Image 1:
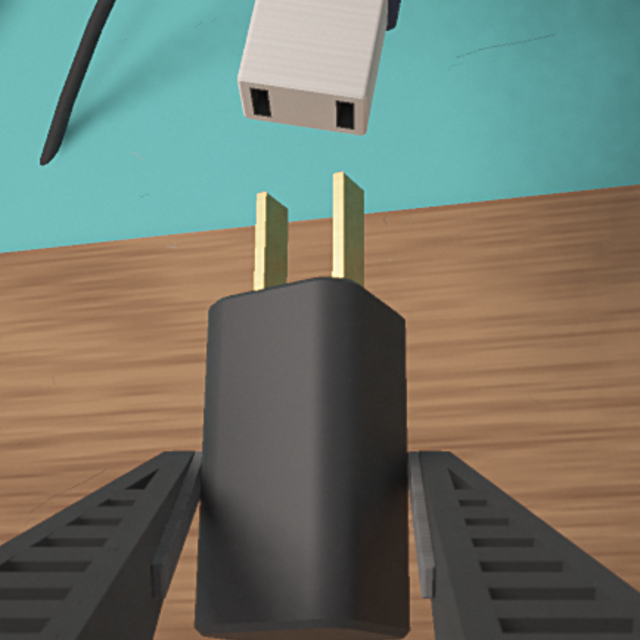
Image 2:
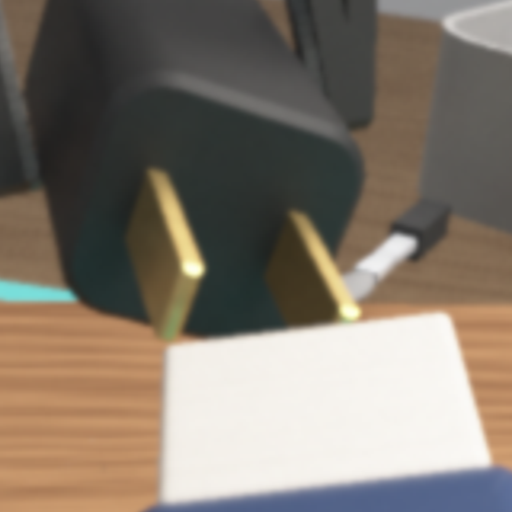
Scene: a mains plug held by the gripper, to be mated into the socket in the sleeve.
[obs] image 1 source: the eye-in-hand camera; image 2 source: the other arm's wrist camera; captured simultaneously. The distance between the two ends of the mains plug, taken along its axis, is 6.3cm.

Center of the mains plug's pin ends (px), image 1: (310, 189)
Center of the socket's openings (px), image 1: (302, 109)
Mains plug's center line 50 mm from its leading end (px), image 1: (305, 533)
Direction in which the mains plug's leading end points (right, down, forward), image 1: [0.00, -0.95, 0.31]
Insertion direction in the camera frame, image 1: [0.17, -0.94, 0.30]
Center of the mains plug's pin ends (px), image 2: (259, 327)
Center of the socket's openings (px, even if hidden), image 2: (313, 399)
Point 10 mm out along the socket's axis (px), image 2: (305, 328)
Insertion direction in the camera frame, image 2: [0.07, 0.64, -0.77]
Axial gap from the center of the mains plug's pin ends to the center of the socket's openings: 12.4 mm
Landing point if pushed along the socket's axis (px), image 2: (265, 415)
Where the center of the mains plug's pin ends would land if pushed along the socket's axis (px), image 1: (325, 115)
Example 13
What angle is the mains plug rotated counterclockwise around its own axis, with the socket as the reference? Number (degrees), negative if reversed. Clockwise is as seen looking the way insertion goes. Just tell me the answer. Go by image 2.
+28
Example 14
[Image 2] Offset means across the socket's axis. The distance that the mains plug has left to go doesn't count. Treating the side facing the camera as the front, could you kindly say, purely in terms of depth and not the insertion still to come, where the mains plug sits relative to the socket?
Behind it
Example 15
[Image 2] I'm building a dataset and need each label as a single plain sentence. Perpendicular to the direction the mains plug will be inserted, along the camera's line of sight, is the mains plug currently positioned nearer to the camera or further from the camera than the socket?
It is positioned further from the camera.
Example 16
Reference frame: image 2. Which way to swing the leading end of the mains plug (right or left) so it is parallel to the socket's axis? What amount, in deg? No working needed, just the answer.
Left, 10°
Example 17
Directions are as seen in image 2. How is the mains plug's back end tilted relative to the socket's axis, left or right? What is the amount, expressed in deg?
Left, 10°
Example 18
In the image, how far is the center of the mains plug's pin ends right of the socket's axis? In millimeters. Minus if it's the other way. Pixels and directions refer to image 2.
-3.3
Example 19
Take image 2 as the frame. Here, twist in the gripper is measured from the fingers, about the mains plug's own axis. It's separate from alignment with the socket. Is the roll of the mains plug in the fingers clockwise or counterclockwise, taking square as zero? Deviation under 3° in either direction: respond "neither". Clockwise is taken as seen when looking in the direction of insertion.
Counterclockwise
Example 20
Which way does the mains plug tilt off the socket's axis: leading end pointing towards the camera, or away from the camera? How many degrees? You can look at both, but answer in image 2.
0°
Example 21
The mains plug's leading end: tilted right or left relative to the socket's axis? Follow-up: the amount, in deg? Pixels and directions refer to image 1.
Left, 10°
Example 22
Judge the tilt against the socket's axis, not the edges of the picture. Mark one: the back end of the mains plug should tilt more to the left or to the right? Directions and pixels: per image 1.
left
